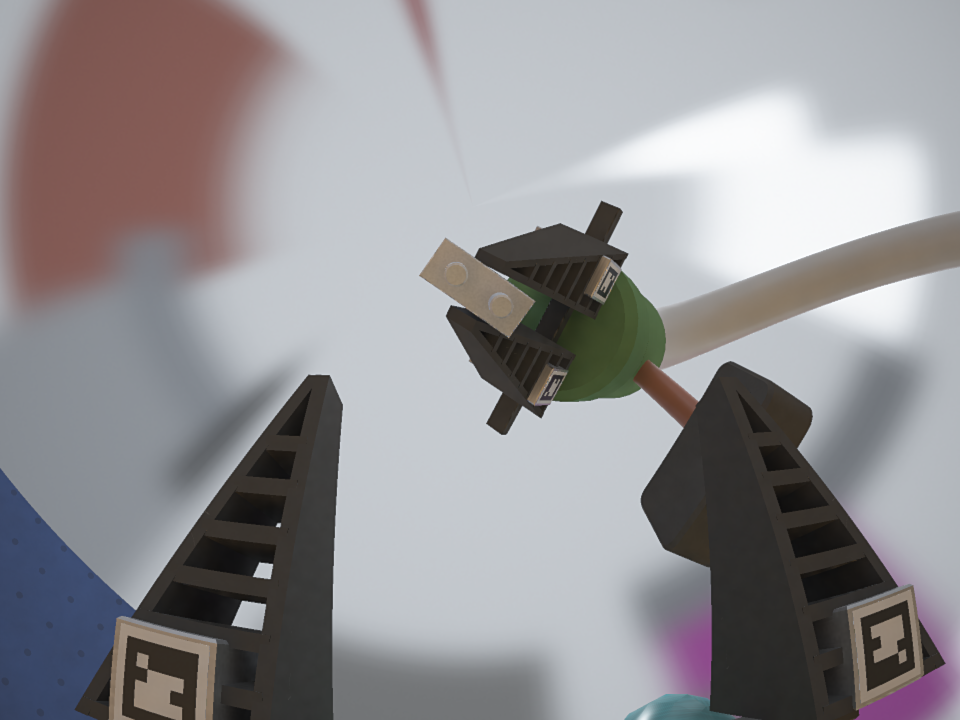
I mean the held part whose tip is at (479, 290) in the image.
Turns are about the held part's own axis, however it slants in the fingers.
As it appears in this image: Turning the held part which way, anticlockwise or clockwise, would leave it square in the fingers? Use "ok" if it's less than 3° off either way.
anticlockwise
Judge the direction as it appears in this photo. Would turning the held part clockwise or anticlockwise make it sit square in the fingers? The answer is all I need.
anticlockwise
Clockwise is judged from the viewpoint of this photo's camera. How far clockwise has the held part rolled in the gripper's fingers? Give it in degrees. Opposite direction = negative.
8.9
